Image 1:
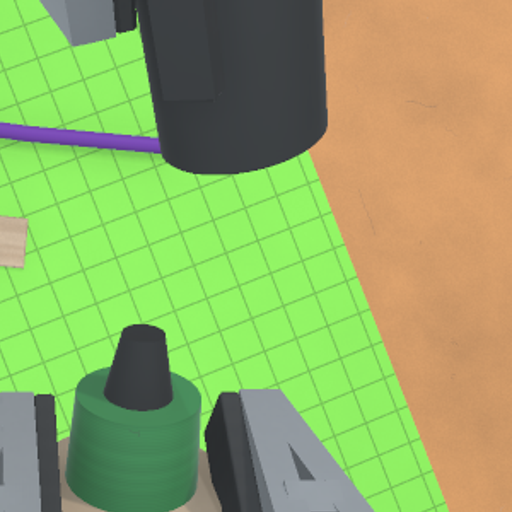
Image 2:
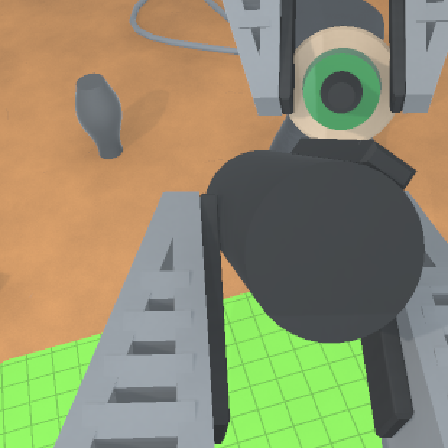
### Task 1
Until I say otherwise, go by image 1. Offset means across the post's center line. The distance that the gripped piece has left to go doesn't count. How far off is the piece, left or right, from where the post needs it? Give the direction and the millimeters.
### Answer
7.7 mm right
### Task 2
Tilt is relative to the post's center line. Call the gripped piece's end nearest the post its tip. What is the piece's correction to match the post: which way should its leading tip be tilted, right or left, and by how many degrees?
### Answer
Left, 13 degrees
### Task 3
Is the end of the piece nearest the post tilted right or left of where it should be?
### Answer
right
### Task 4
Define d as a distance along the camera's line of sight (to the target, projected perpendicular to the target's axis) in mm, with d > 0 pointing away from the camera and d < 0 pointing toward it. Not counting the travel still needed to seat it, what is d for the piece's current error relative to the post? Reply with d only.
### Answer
17.3
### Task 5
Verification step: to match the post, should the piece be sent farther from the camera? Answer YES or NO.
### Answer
NO
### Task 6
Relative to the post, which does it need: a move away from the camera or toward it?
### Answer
toward
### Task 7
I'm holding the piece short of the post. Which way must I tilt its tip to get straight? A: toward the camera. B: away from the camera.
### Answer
A
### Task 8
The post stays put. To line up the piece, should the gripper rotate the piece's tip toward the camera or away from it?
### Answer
Rotate the tip 11° toward the camera.
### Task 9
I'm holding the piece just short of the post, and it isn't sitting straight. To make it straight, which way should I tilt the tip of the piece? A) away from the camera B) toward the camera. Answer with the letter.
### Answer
B
